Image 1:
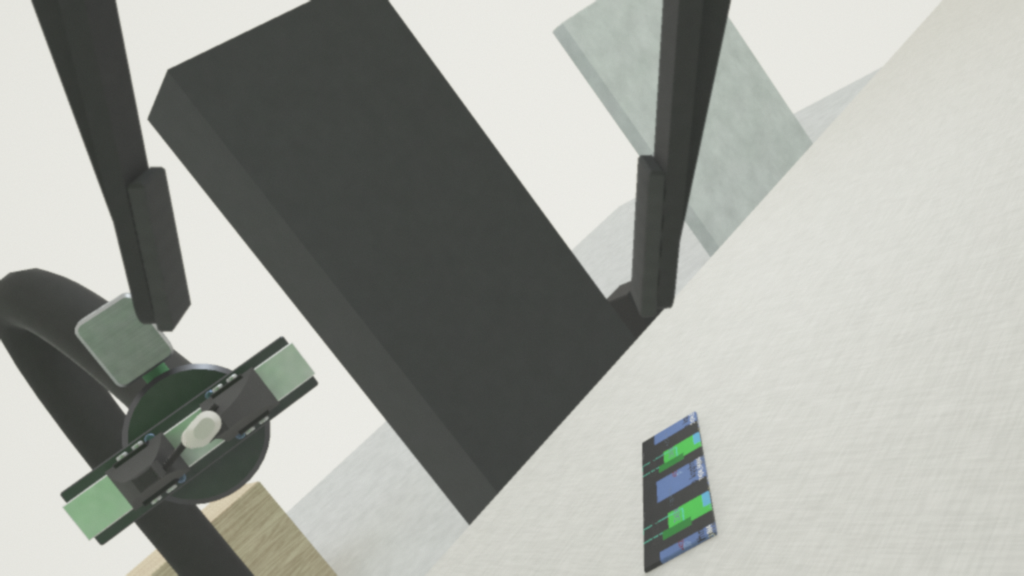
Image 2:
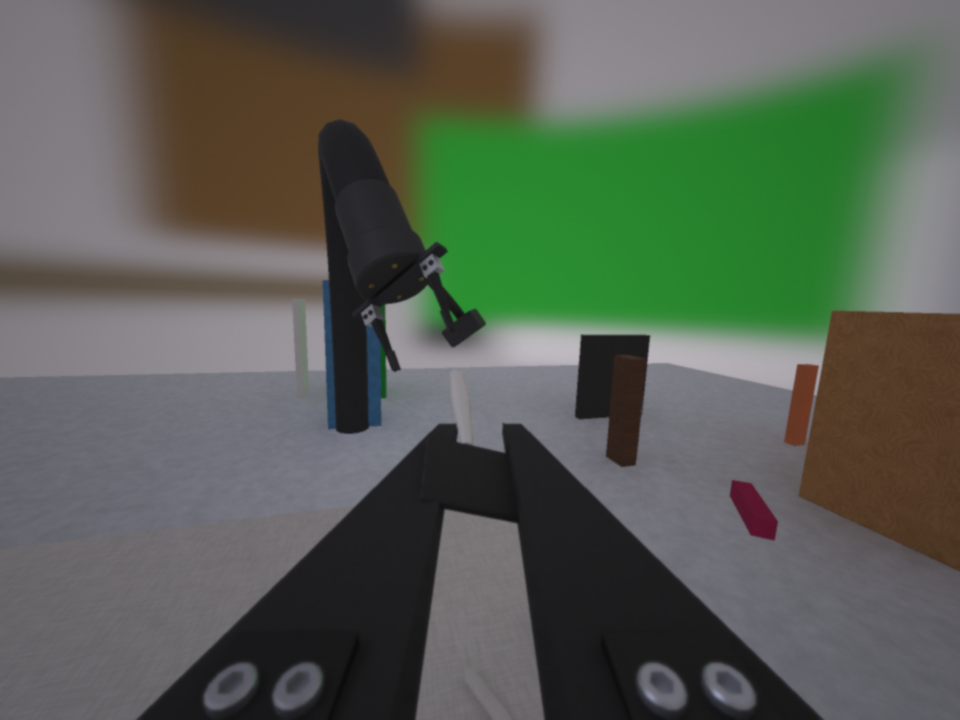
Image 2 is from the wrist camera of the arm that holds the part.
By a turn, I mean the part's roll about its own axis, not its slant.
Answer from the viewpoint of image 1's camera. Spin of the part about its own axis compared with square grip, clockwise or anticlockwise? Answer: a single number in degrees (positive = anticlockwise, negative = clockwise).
15.8

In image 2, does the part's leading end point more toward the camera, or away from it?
away

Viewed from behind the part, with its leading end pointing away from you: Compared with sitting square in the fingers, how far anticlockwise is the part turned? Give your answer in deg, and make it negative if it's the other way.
-15.8

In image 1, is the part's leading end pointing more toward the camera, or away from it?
toward

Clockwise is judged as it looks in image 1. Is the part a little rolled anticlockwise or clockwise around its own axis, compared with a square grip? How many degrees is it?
anticlockwise, 15.8°

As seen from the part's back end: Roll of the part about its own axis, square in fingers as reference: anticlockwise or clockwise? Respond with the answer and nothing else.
clockwise
